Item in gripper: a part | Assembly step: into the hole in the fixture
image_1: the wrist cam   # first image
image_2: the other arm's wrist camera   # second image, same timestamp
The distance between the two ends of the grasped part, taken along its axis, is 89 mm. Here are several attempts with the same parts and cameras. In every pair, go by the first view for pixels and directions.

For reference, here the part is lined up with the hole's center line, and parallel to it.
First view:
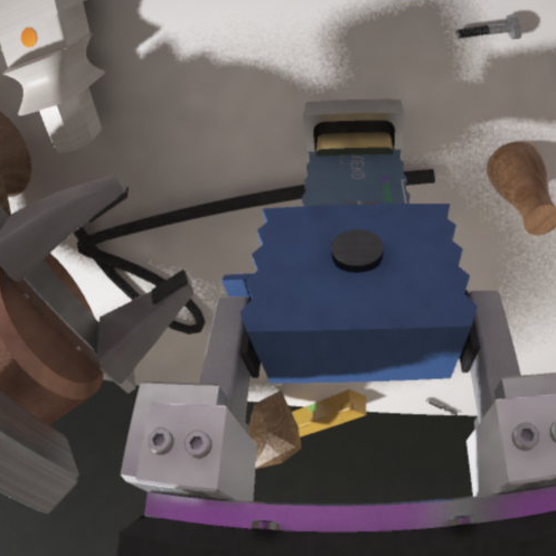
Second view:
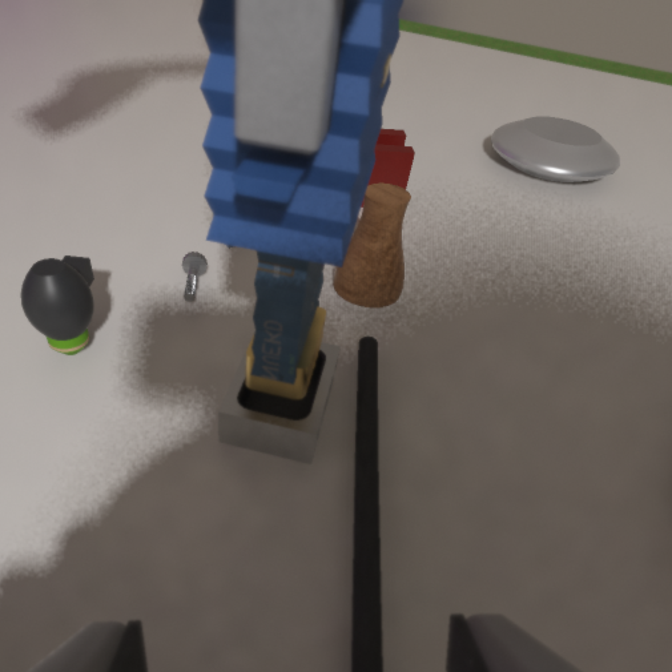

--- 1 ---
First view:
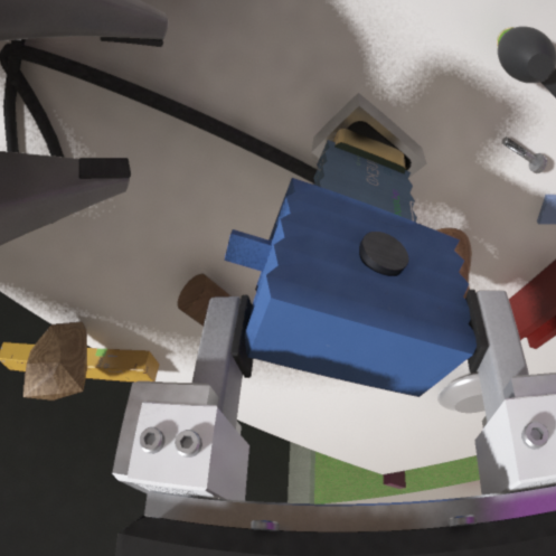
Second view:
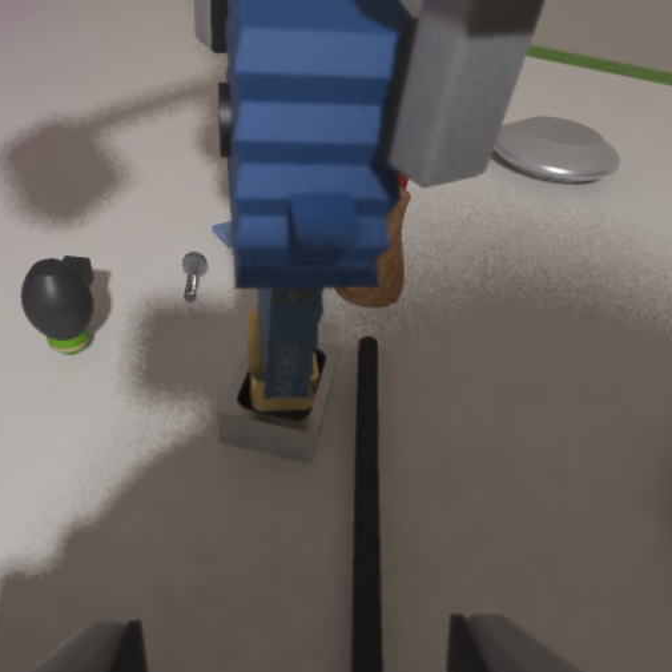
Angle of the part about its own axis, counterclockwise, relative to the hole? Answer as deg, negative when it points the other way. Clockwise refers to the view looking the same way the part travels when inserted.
20
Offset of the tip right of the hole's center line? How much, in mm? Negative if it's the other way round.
-2.2
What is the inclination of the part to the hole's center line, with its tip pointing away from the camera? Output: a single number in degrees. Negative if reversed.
2
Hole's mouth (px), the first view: (370, 157)
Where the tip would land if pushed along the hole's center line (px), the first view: (364, 150)

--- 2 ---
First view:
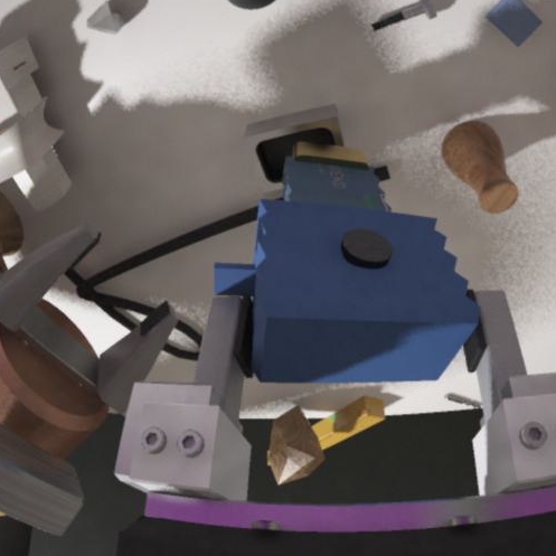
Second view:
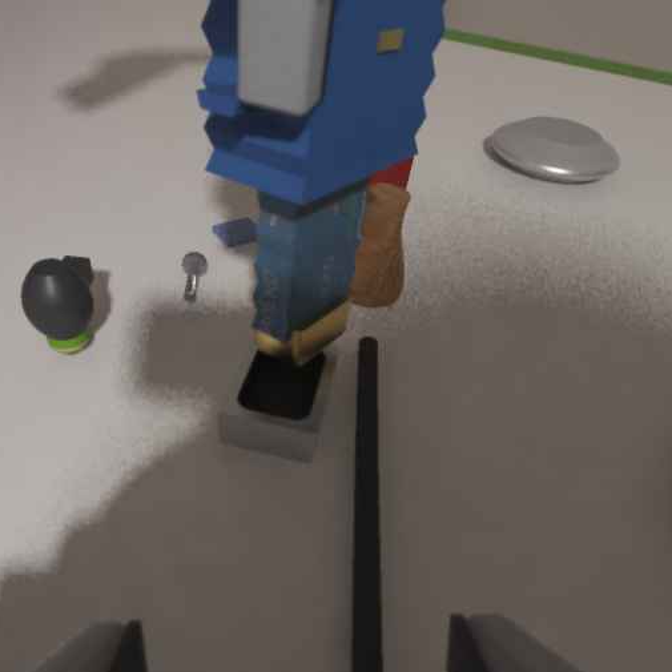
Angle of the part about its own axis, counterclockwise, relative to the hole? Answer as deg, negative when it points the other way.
-24
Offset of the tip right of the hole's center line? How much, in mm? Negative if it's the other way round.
11.0
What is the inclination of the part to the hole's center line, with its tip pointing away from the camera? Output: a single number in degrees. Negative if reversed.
3
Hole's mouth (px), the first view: (297, 156)
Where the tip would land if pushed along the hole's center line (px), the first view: (325, 154)
